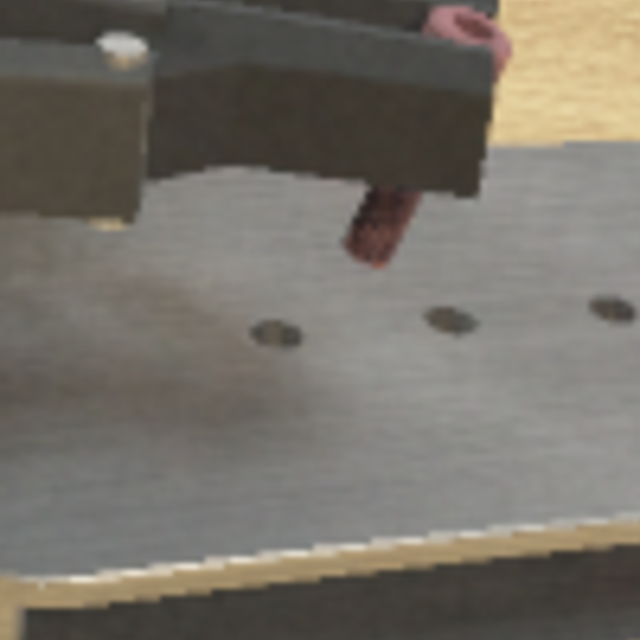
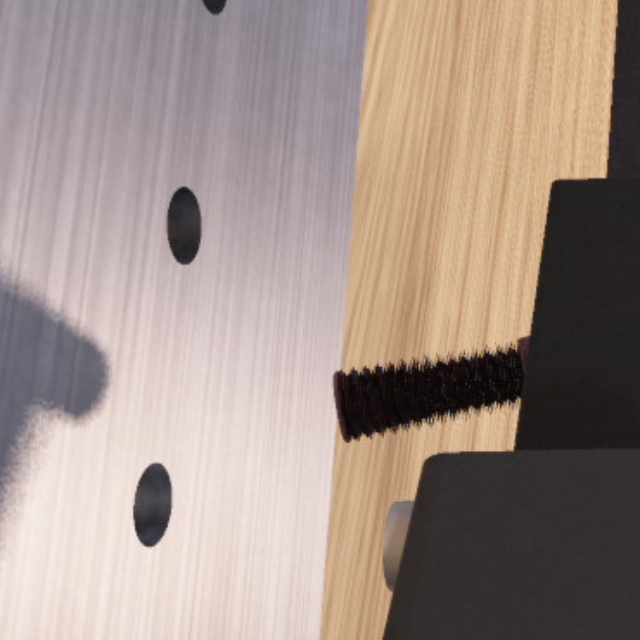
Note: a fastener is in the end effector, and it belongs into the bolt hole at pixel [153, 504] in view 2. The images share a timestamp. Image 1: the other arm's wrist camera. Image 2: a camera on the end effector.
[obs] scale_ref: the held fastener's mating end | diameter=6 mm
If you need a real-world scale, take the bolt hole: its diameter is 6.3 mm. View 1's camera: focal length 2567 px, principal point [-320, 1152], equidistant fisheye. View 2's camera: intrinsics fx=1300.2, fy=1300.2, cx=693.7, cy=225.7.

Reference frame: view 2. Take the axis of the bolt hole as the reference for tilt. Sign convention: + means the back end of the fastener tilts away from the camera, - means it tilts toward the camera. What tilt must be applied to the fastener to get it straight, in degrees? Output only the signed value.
-11
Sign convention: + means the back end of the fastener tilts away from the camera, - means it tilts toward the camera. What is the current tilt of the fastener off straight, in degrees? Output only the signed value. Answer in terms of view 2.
+11
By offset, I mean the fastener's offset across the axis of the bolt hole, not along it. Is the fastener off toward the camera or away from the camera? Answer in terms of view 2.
away from the camera
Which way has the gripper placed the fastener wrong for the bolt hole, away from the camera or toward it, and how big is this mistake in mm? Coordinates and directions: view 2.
Away from the camera, 4.6 mm.
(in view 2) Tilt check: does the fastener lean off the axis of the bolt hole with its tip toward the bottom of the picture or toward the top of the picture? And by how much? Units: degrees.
down, 11°
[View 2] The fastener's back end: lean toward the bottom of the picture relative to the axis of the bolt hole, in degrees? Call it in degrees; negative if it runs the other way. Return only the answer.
-11
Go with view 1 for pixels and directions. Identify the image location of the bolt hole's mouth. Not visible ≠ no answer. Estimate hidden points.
[277, 334]
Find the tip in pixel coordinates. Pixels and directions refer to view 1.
[366, 252]
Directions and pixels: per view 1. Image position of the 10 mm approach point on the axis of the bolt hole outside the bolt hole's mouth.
[286, 259]
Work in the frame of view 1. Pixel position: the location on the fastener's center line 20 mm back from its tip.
[434, 110]
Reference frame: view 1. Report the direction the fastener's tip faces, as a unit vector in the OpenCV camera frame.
[-0.20, 0.53, 0.82]
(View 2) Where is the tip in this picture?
[339, 407]
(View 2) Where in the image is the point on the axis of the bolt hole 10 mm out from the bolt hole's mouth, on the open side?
[283, 504]
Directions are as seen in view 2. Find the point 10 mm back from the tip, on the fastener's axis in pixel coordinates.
[466, 383]
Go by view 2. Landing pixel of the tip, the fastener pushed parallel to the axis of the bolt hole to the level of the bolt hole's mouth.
[186, 408]
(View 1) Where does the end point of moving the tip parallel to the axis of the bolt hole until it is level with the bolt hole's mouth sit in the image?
[352, 346]
